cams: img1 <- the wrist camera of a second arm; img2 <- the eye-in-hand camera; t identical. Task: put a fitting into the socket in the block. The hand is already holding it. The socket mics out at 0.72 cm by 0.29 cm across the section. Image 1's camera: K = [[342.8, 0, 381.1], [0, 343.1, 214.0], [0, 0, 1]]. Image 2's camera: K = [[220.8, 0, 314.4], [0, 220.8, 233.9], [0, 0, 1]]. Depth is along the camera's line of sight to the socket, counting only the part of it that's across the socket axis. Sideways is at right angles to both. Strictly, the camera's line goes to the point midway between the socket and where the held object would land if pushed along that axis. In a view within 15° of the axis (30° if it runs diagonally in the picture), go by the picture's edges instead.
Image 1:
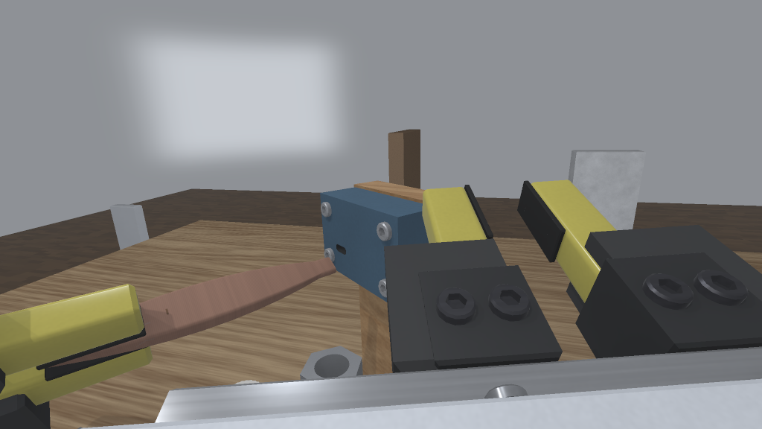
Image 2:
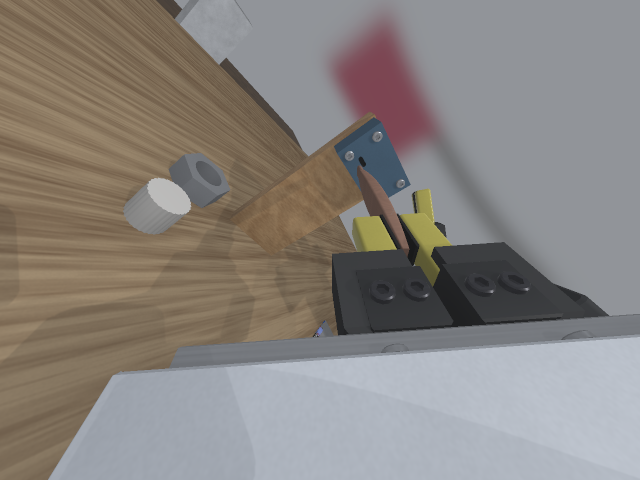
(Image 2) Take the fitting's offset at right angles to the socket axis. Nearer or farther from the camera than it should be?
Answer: farther

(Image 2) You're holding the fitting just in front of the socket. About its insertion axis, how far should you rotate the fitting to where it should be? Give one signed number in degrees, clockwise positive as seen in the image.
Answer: -32°

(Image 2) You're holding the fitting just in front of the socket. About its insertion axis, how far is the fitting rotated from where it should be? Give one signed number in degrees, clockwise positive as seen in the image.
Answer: +32°

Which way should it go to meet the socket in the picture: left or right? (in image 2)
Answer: Right

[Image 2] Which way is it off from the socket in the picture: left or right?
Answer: Left

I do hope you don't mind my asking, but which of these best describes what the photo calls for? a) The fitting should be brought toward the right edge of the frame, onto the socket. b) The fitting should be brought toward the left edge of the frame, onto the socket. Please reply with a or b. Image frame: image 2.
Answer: a
